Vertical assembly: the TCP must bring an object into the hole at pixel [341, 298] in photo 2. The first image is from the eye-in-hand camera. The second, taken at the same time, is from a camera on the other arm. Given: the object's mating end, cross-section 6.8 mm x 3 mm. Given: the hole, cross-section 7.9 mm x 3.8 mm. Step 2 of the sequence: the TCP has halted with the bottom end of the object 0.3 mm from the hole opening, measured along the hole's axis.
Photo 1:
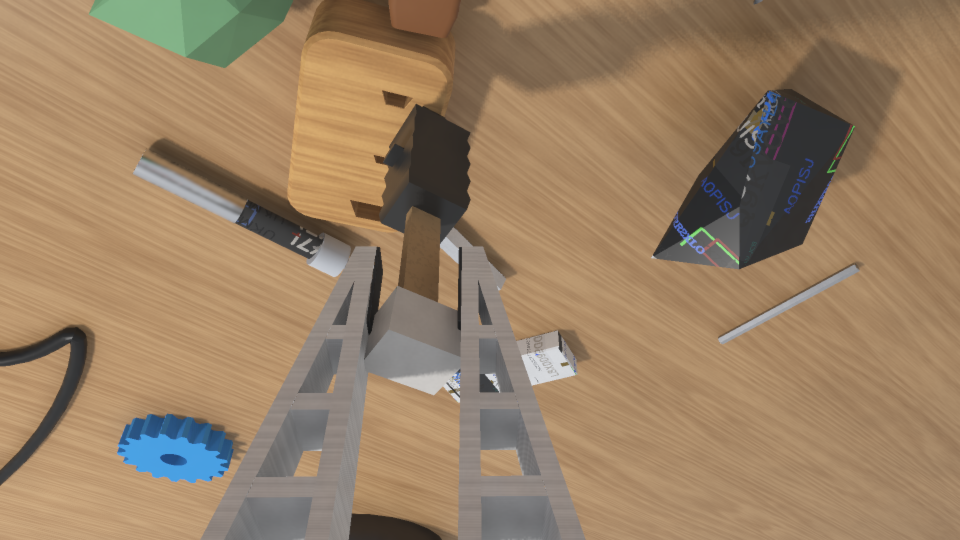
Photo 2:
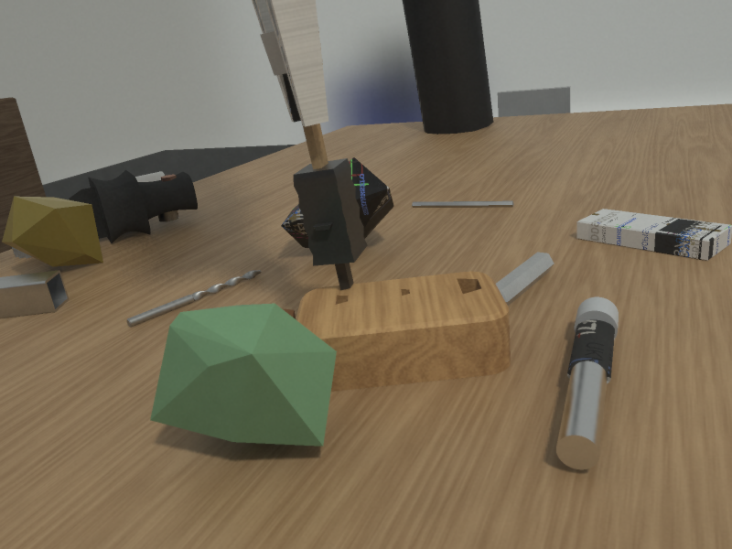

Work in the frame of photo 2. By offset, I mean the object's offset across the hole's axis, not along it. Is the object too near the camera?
No
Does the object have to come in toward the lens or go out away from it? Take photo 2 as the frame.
in
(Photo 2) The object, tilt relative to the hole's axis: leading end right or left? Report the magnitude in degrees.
Right, 5°
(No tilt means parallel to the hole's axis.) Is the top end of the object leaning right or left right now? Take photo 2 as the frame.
Left
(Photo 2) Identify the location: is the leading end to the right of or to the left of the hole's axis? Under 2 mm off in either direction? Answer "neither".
Right
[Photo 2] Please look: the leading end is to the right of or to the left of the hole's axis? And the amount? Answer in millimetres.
Right, 2.5 mm
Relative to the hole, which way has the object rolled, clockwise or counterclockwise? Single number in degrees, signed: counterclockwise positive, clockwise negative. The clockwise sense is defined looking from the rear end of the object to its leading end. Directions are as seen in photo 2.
-16
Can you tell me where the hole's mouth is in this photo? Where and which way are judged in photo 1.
(396, 100)
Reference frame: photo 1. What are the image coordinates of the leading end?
(431, 115)
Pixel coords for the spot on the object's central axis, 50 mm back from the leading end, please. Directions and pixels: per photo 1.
(421, 243)
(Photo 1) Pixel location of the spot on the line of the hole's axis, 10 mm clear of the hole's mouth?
(392, 124)
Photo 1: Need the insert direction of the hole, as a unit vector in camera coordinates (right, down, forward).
[0.01, -0.75, 0.66]
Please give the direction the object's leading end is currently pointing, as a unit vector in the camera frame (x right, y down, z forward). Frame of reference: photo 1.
[-0.01, -0.69, 0.72]
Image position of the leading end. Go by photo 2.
(347, 286)
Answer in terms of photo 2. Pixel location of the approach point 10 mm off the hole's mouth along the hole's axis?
(337, 270)
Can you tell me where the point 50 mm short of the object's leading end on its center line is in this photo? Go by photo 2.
(314, 138)
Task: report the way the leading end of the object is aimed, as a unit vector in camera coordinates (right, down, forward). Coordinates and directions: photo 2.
[0.19, 0.92, 0.35]
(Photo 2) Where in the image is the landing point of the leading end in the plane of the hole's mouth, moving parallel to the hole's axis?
(348, 287)
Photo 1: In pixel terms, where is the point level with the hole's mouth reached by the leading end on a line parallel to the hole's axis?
(431, 114)
